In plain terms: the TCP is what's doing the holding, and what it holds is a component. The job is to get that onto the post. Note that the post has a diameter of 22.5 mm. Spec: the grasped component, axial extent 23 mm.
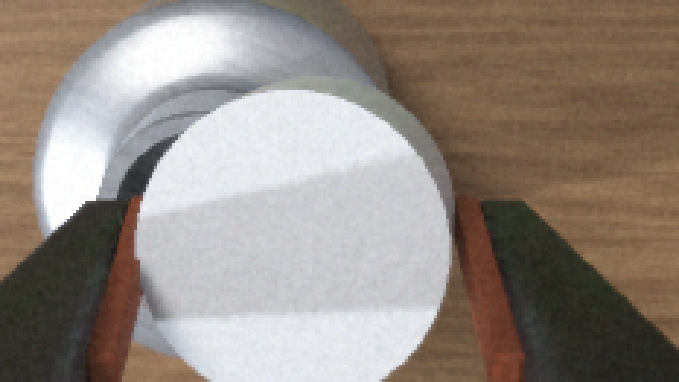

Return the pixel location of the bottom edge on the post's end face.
[203, 321]

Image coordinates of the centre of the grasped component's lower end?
[317, 212]

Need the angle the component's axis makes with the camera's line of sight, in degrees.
9

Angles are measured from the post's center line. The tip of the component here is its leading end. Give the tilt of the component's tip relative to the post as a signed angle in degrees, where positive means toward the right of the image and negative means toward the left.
+5°

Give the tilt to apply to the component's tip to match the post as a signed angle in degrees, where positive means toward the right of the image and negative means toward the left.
-5°

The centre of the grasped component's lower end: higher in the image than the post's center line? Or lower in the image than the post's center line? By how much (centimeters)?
0.3 cm higher

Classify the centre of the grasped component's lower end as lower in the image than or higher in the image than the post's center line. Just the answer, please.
higher

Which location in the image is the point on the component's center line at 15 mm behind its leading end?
[301, 234]

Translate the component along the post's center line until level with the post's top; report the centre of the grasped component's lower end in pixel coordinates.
[318, 191]

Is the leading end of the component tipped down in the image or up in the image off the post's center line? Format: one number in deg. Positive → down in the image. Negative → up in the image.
4

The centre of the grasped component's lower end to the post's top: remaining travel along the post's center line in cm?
Hard to tell when looking along the axis: about 0 to 2 cm. A side view would help.

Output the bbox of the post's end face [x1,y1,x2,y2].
[98, 115, 307, 321]

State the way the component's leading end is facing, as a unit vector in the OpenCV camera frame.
[0.10, -0.04, 0.99]

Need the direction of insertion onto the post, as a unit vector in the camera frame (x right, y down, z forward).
[0.02, -0.11, 0.99]

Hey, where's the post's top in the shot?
[203, 219]
